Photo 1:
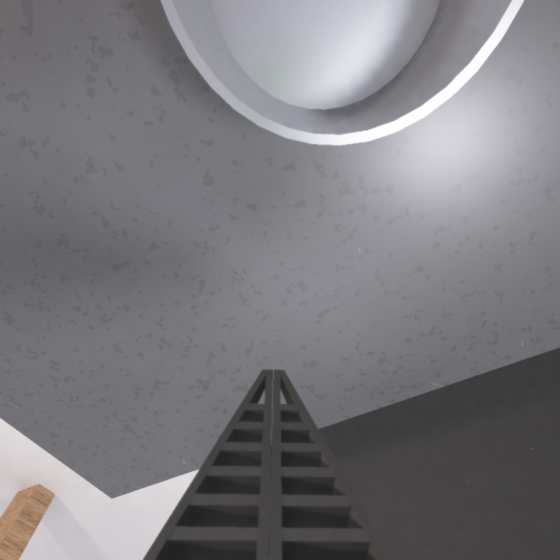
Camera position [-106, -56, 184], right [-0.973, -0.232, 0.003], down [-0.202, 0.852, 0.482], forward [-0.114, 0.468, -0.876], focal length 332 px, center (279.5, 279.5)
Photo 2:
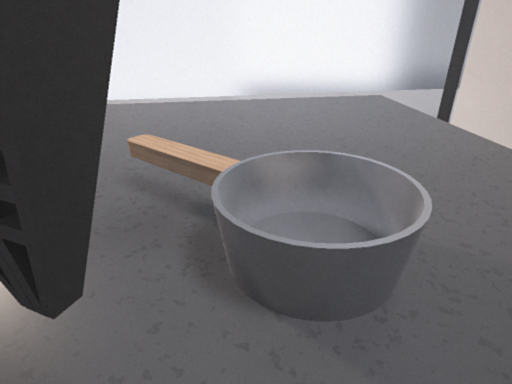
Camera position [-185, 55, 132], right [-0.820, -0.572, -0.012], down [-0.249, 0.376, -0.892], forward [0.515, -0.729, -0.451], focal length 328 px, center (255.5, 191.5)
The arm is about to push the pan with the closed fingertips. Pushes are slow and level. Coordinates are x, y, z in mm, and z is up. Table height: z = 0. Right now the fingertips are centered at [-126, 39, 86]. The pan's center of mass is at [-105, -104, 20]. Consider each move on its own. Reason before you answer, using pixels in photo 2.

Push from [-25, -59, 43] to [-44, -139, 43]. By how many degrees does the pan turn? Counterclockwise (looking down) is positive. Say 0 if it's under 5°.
Center of mass: [298, 225]
Path: [152, 187] to [252, 154]
Looking along the push, its line passes 67 mm left of the center of mass.
Pushing on the left turns it clockwise.
Answer: -31

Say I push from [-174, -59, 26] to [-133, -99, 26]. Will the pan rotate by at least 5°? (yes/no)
Center of mass: [298, 225]
Path: [393, 310] to [338, 233]
Looking along the push, its line passes 16 mm right of the center of mass.
Pushing on the right turns it counterclockwise.
Answer: yes

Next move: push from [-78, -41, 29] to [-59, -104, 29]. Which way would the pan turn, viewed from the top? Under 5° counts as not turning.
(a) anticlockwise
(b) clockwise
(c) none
Center of mass: [298, 225]
Path: [194, 247] to [239, 193]
Looking along the push, its line passes 44 mm left of the center of mass.
Pushing on the left turns it clockwise.
Answer: b

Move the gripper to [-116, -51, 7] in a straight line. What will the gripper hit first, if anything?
Path of the gripper's tip: [52, 300] to [267, 298]
Height above the table: 86 mm to 7 mm
After 102 mm, a finger hits the pan at [270, 239].
Answer: The pan
